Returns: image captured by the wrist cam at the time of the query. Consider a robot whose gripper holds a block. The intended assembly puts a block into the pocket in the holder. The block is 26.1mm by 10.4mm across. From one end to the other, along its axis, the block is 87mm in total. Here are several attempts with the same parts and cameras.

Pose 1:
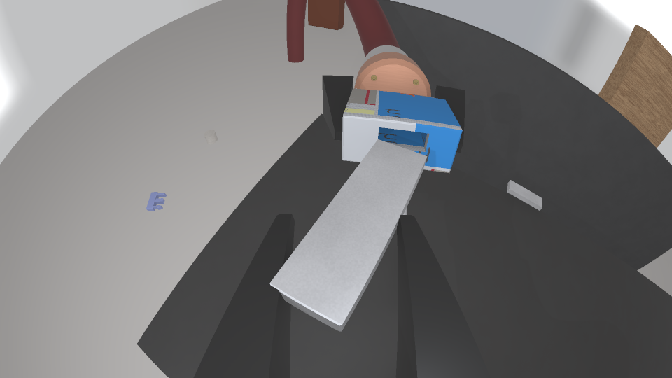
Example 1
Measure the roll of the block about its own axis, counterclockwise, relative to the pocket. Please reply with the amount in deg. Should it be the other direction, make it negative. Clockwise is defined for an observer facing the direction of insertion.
-1
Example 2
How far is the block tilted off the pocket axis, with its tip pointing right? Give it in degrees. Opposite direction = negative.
21
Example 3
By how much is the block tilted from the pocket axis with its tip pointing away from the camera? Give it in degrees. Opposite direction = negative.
-2
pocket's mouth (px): (403, 139)
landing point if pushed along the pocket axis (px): (400, 143)

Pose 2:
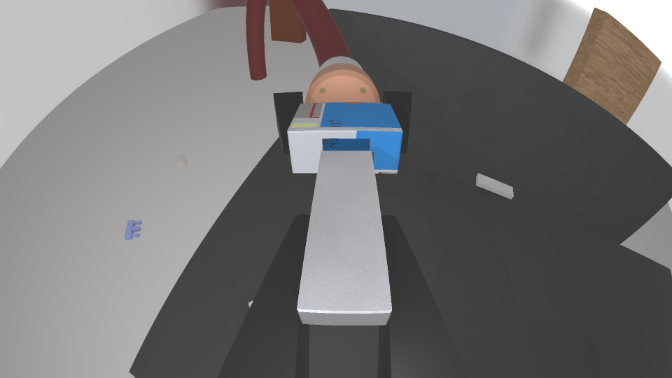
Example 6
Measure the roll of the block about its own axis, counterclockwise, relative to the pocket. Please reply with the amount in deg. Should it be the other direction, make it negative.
0
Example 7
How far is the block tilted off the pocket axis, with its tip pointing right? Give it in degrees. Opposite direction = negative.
0
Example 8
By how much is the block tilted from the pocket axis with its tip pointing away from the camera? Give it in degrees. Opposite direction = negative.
0
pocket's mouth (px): (346, 147)
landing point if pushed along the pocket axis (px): (346, 147)

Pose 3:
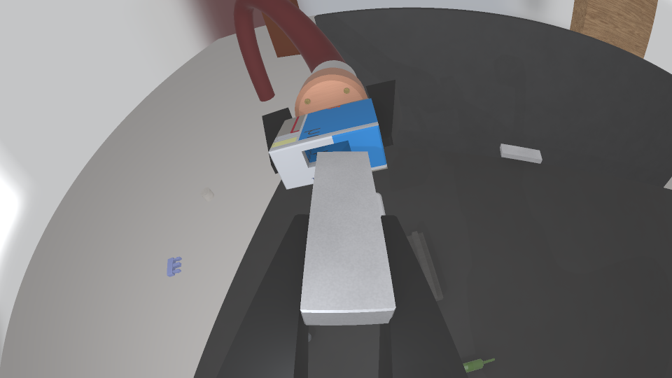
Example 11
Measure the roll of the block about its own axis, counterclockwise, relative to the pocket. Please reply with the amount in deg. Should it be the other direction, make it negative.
-15
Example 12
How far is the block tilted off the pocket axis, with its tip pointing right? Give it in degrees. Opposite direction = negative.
-2
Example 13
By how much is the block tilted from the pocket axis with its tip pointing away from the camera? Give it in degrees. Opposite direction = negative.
1
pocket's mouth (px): (327, 154)
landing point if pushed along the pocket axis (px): (342, 150)
